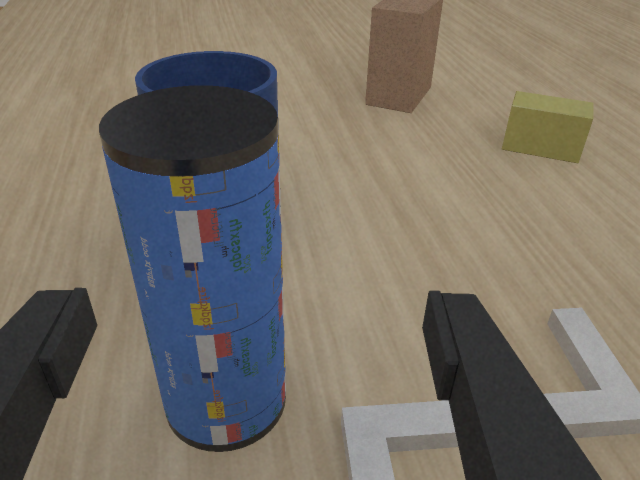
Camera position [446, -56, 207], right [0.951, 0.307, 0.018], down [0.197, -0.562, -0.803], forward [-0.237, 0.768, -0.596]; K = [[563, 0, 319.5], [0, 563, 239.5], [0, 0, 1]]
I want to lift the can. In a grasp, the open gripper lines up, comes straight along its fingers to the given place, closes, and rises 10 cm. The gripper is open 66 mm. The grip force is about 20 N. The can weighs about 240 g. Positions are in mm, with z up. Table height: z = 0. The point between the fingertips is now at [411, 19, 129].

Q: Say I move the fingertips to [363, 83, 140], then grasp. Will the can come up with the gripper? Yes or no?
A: No
